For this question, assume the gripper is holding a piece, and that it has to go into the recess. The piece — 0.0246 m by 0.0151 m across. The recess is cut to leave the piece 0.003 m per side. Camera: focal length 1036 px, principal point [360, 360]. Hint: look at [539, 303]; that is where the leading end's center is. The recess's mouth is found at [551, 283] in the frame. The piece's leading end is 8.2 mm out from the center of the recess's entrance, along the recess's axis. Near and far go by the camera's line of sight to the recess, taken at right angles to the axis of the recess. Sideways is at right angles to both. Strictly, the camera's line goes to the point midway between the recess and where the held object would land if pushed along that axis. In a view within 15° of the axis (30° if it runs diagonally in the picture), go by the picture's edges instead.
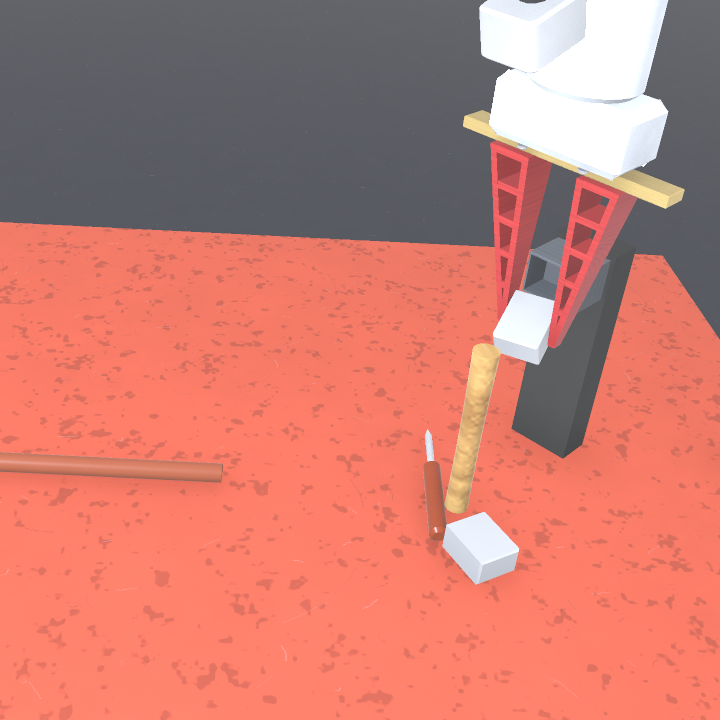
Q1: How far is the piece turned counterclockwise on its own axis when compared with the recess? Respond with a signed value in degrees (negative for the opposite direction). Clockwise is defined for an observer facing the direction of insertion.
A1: 0
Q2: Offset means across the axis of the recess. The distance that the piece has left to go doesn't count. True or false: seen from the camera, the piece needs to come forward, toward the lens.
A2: True
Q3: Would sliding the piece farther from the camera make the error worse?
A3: Yes
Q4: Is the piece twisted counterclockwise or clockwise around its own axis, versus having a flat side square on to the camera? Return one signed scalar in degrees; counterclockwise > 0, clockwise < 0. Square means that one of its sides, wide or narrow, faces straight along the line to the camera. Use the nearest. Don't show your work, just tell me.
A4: 18
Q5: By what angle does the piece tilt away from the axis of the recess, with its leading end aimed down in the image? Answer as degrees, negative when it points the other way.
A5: -28
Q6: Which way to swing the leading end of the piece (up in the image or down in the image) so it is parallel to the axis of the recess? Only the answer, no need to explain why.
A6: Down
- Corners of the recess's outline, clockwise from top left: [531, 254], [580, 277], [571, 312], [523, 289]
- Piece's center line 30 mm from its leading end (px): [516, 347]
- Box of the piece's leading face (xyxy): [518, 290, 559, 317]
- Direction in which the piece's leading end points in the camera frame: [0.46, -0.77, 0.45]
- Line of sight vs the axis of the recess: 38°
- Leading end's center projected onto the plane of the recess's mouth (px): [547, 299]
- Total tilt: 29°
